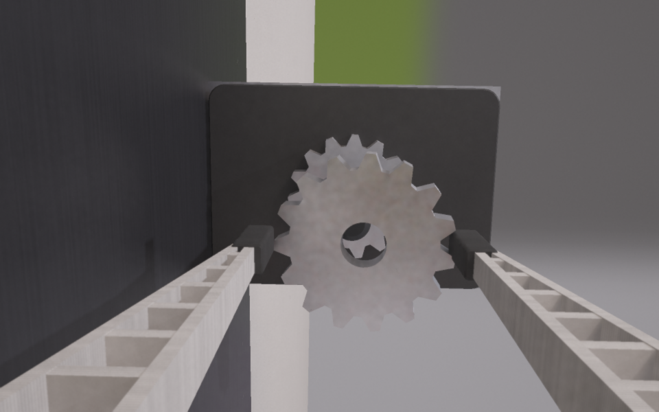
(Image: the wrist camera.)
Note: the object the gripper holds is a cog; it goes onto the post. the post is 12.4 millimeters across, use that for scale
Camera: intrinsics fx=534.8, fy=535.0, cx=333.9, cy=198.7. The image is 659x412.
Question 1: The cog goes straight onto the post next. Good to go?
Not yet. Tilt the cog's rear end 5° to the right, pivoting on its leading end. Move the cog 3.6 mm to the left and 1.2 mm toward the top of the picture. Then slide it straight on.
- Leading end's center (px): [364, 238]
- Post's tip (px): [352, 223]
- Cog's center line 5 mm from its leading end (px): [363, 243]
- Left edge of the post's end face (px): [339, 223]
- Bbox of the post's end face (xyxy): [339, 211, 364, 236]
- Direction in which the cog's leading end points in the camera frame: [0.11, -0.17, 0.98]
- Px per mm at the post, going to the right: 3.1
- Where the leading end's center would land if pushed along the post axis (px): [363, 227]
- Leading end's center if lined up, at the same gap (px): [352, 235]
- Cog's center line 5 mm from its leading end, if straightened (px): [365, 243]
